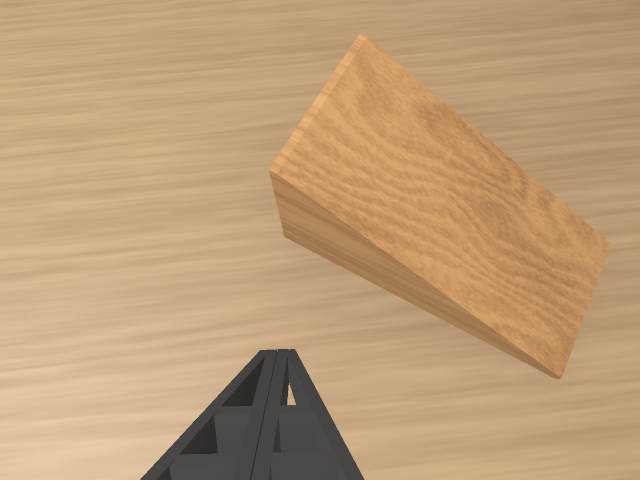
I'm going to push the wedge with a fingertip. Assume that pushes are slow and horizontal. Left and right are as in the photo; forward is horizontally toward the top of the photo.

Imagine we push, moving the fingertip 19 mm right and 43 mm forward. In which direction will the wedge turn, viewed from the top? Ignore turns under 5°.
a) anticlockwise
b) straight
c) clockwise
c
